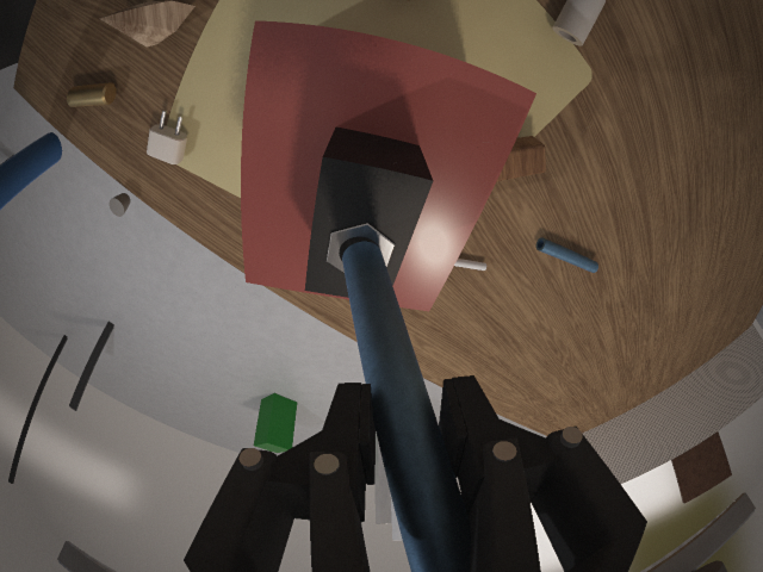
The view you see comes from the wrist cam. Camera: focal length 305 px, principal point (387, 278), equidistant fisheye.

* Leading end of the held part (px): (362, 257)
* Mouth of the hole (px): (359, 253)
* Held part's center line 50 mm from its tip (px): (391, 371)
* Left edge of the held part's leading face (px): (342, 259)
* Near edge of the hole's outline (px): (360, 236)
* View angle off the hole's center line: 39.1°
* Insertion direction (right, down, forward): [-0.04, -0.69, 0.72]
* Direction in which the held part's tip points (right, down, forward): [-0.22, -0.68, 0.70]
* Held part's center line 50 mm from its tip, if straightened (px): (358, 374)
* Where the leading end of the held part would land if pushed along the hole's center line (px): (362, 253)
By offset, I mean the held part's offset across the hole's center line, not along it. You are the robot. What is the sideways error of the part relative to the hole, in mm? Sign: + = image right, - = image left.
+1 mm
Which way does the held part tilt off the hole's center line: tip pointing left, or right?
Left
